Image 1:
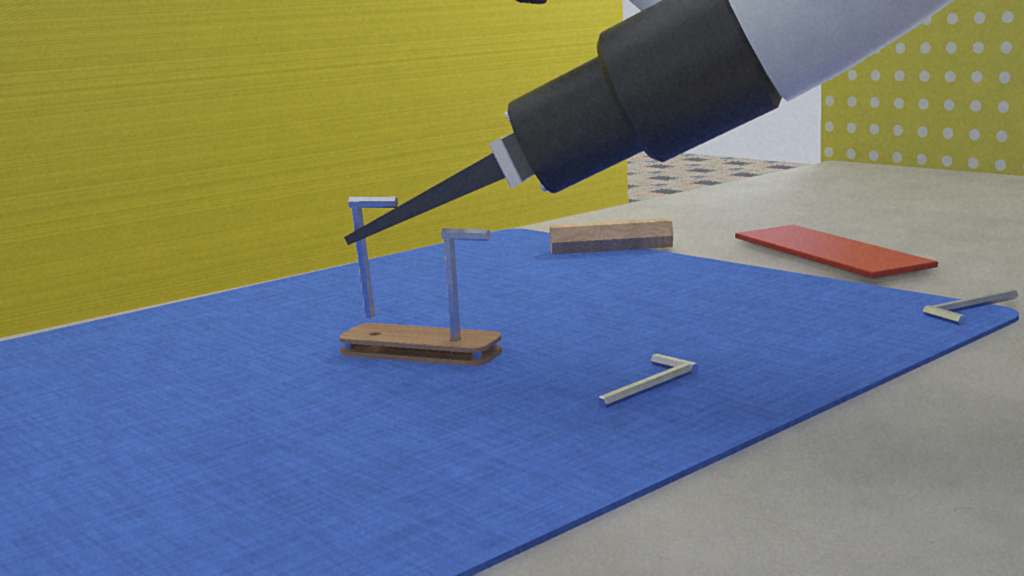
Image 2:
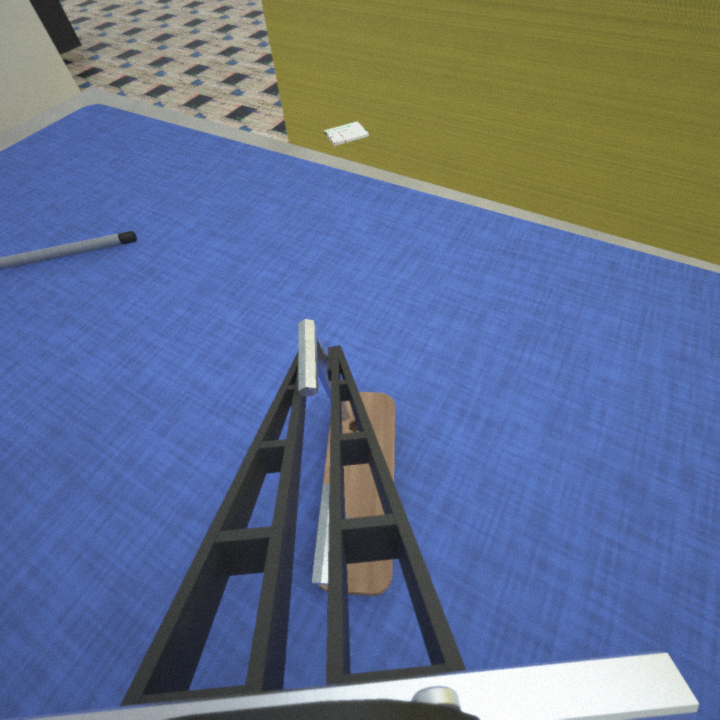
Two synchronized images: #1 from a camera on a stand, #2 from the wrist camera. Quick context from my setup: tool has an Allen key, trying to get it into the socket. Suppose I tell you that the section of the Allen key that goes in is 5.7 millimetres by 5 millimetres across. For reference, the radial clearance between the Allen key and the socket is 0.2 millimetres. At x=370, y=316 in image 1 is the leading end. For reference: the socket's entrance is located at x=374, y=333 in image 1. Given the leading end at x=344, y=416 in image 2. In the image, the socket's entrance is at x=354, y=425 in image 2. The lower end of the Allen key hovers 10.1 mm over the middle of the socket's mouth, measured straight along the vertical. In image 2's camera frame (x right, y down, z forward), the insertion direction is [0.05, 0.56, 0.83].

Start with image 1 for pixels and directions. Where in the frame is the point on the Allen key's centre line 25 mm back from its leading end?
x=364, y=270
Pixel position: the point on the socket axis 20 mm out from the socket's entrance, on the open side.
x=371, y=295
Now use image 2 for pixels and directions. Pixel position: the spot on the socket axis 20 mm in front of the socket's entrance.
x=351, y=404
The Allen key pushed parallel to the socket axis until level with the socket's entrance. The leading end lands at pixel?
x=346, y=425
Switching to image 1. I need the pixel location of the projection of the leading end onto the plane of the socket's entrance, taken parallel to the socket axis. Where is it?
x=371, y=335
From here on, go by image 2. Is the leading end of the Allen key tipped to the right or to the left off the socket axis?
right
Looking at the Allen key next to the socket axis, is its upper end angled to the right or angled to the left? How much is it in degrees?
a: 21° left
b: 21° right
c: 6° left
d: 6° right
c
